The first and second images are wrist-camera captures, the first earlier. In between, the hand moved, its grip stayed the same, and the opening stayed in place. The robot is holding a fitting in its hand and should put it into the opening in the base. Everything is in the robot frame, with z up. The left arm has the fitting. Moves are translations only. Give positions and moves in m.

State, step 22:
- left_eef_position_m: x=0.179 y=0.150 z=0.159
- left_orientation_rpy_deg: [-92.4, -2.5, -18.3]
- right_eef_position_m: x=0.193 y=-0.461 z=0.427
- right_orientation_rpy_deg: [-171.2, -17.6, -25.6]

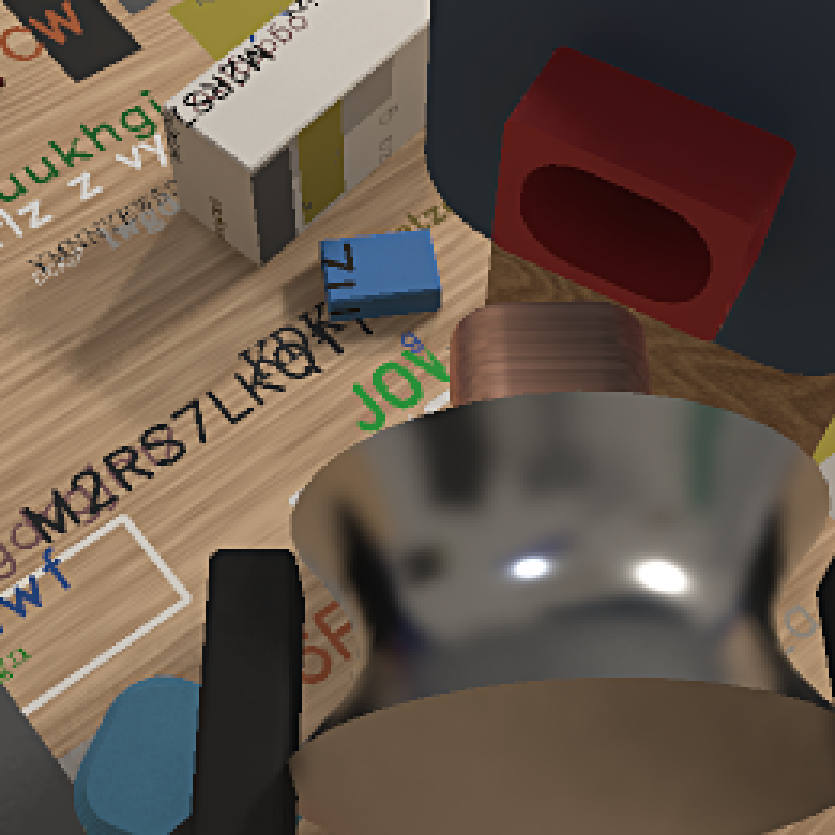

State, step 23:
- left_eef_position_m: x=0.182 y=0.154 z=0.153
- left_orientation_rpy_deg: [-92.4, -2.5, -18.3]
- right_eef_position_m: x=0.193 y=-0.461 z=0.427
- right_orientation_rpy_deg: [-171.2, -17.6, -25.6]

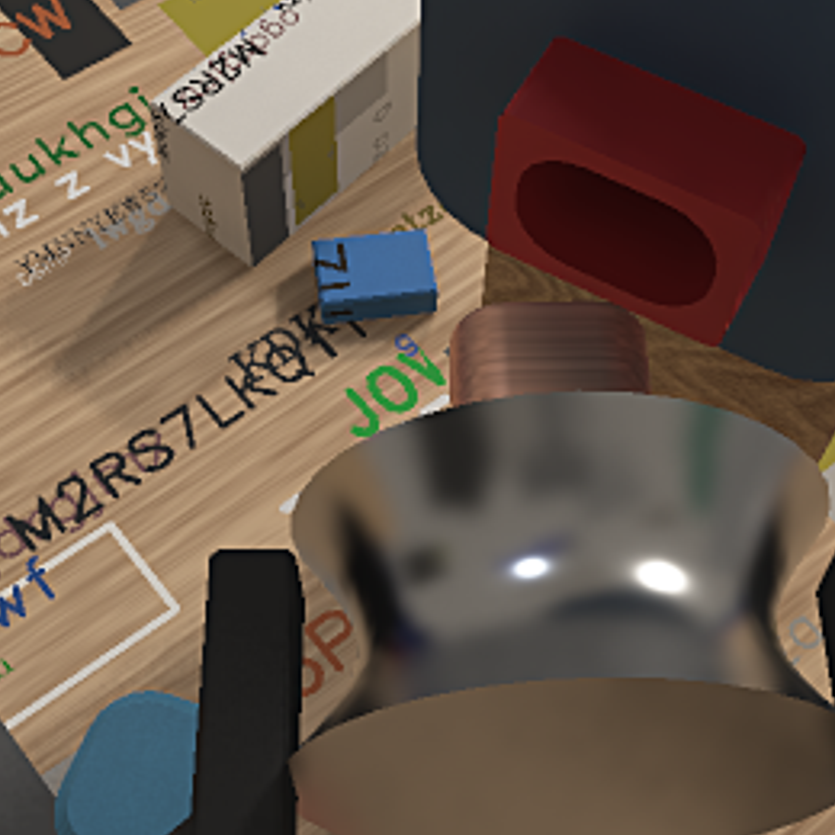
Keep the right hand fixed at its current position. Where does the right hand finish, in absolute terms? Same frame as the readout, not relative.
x=0.193 y=-0.461 z=0.427
